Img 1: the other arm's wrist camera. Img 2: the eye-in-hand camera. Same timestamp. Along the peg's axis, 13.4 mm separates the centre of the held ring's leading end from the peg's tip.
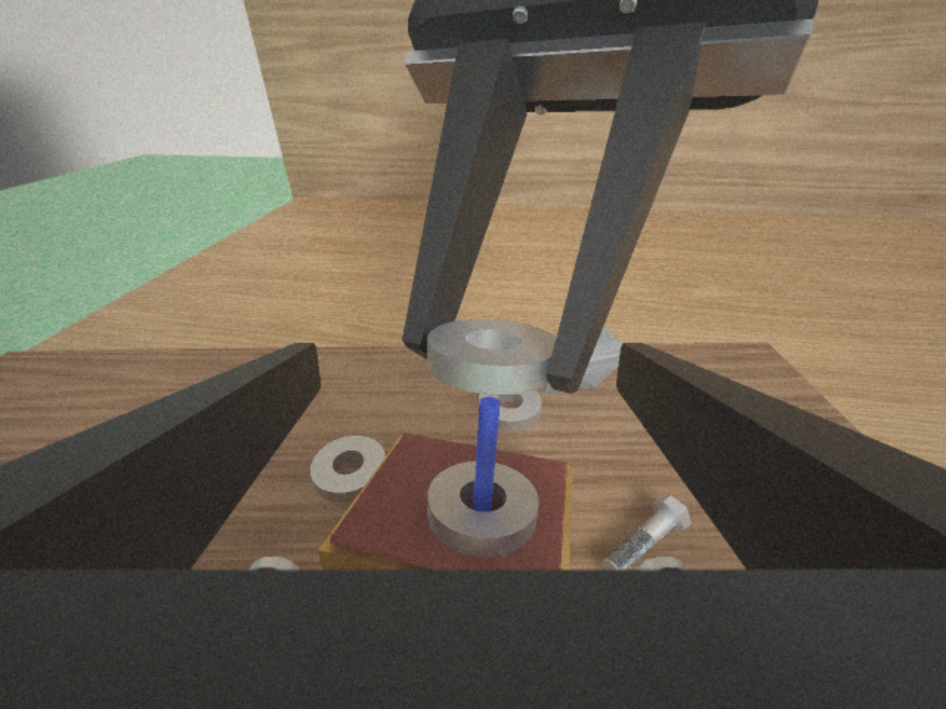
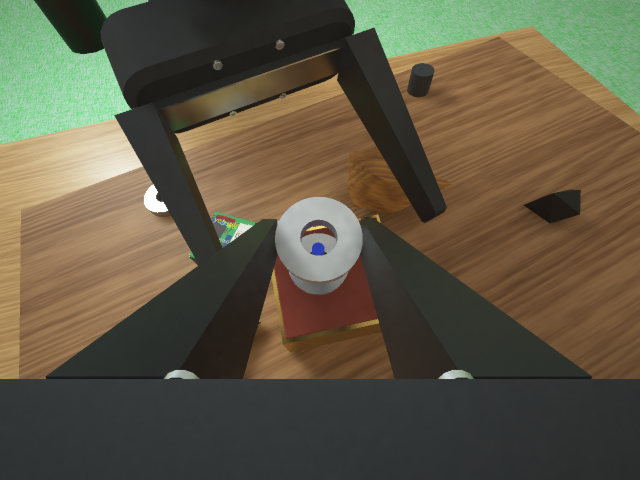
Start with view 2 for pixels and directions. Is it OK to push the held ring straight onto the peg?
Yes. It's lined up and straight, so push it straight on.
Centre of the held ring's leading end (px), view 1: [491, 365]
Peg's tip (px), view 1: [489, 401]
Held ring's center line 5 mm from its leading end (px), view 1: [492, 351]
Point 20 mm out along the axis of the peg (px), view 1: [493, 346]
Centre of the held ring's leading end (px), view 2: [318, 242]
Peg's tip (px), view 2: [318, 248]
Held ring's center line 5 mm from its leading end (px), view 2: [318, 239]
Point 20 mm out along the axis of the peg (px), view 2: [318, 238]
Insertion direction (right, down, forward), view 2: [0.00, 0.28, 0.96]
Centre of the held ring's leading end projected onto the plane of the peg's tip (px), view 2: [318, 248]
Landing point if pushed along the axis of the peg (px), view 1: [488, 401]
